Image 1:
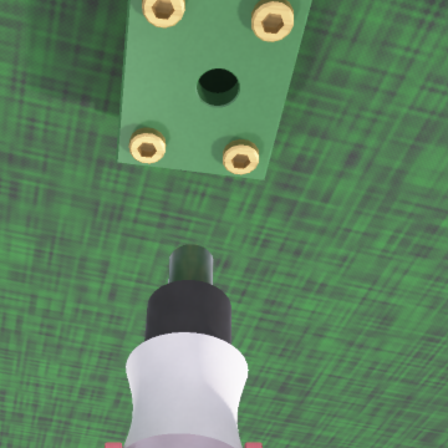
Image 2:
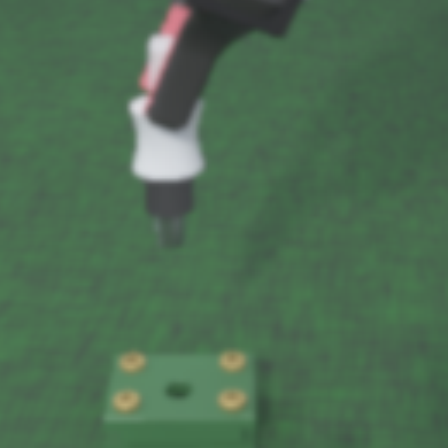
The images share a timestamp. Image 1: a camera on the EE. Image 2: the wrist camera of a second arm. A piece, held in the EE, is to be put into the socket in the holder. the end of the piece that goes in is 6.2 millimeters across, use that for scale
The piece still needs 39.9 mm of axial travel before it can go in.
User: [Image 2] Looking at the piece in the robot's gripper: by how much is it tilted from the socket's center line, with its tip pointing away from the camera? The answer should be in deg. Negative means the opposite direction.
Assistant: 0
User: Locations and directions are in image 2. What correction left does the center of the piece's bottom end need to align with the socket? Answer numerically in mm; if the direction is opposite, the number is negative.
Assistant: 0
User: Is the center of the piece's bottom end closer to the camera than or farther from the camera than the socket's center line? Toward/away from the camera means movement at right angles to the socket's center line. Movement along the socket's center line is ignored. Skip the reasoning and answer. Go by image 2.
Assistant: farther
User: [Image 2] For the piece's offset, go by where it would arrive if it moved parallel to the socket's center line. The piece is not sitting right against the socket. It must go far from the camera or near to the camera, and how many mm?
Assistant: Near to the camera, by 3 mm.
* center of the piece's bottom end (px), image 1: (191, 259)
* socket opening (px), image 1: (217, 88)
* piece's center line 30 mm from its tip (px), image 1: (183, 437)
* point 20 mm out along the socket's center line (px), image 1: (216, 167)
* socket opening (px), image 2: (179, 389)
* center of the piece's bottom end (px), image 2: (171, 243)
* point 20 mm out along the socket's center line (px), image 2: (175, 322)
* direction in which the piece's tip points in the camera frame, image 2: [-0.03, 0.77, 0.63]
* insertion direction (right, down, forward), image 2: [-0.03, 0.77, 0.63]
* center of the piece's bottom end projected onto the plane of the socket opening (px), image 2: (178, 382)
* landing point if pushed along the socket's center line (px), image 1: (198, 87)
